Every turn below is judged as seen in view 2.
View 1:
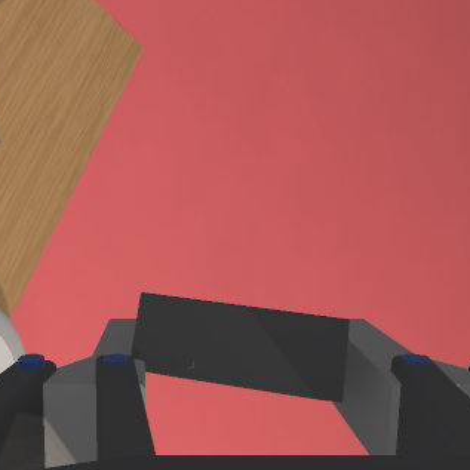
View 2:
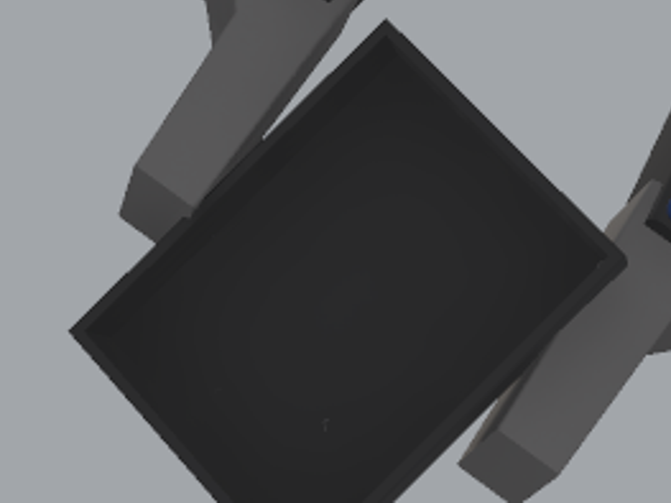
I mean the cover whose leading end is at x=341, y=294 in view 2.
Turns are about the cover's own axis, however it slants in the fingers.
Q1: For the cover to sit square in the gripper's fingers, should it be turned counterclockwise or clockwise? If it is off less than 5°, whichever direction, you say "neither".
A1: Counterclockwise

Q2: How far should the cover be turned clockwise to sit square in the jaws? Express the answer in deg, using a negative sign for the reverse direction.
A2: -11
